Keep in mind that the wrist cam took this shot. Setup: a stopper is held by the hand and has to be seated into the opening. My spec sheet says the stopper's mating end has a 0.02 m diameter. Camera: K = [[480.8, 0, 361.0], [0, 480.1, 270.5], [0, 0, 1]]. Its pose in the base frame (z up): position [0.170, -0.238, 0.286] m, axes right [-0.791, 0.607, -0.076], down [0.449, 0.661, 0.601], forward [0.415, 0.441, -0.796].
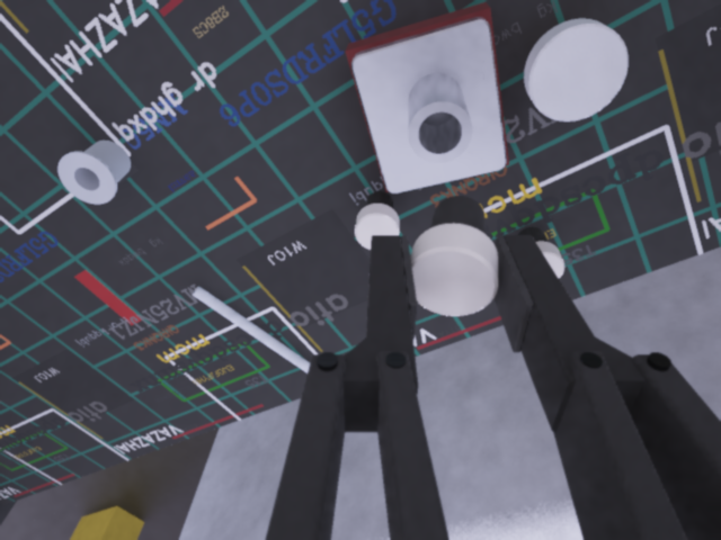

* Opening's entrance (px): [440, 133]
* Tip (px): [459, 217]
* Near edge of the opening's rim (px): [436, 112]
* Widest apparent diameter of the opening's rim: 45 px
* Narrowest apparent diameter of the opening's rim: 41 px
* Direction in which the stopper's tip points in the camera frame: [0.22, -0.62, 0.75]
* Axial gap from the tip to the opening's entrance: 64.2 mm
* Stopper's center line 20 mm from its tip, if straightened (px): [464, 248]
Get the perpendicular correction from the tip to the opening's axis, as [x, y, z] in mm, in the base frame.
[-1.0, -8.3, 0.0]
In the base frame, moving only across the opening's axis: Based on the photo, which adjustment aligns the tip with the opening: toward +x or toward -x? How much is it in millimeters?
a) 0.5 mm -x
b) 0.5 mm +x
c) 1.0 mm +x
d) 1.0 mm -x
d
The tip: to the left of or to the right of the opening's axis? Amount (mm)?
2.3 mm right
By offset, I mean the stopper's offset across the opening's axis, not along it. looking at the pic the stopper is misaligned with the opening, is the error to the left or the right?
to the right
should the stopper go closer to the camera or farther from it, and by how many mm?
closer to the camera, 8.0 mm
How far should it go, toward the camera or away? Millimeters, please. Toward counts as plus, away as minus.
+8.0 mm
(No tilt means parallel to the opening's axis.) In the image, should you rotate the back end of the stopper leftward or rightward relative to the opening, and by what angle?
Rightward, 9°
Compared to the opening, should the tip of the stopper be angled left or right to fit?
Left.
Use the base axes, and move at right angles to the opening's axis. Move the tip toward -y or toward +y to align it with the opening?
-y
